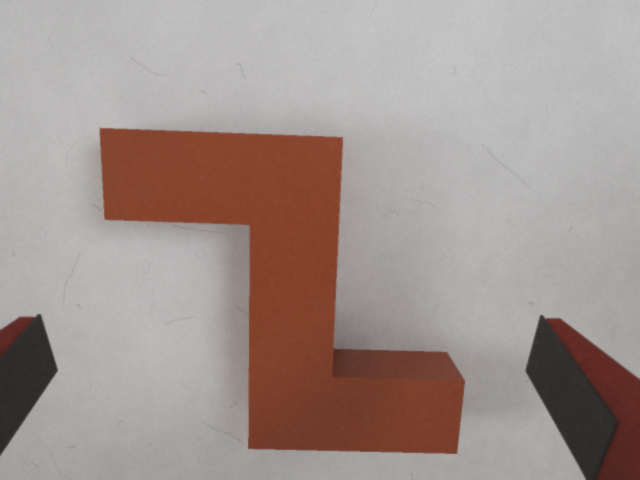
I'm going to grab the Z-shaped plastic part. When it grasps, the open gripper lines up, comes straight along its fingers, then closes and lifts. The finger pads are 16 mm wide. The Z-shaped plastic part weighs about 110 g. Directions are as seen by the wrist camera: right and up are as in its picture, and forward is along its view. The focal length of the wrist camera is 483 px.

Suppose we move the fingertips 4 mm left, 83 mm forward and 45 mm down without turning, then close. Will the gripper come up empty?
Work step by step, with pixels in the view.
Open fingertips: (158, 412) and (430, 411)
Their height above the table: -1 mm
Way in: a finger hits the Z-shaped plastic part at (447, 452).
Answer: Yes
